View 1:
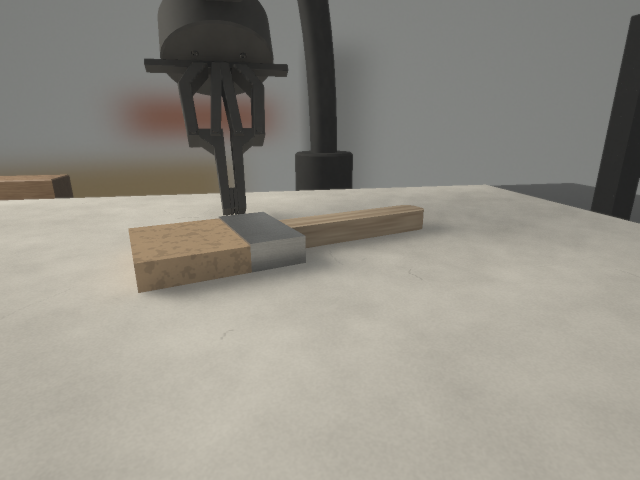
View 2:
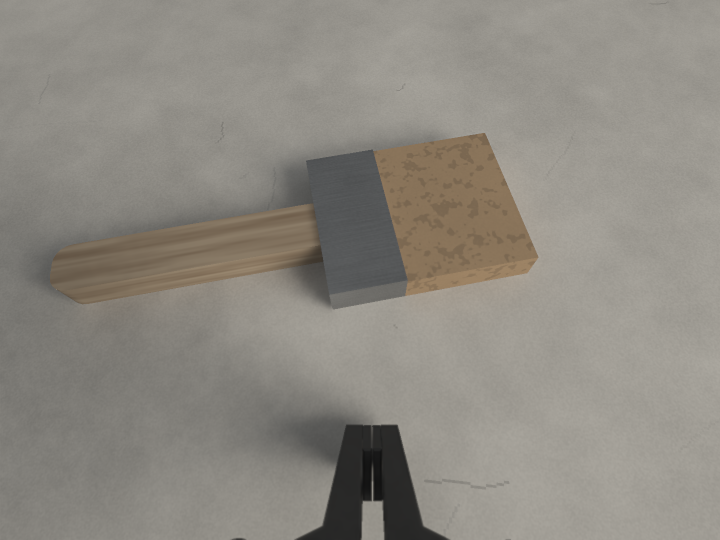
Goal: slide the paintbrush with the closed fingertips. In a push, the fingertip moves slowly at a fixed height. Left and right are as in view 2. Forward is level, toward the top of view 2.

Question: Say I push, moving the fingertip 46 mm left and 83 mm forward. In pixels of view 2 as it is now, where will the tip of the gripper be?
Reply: (248, 213)

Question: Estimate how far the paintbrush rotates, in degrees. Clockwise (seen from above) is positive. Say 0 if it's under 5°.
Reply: 22
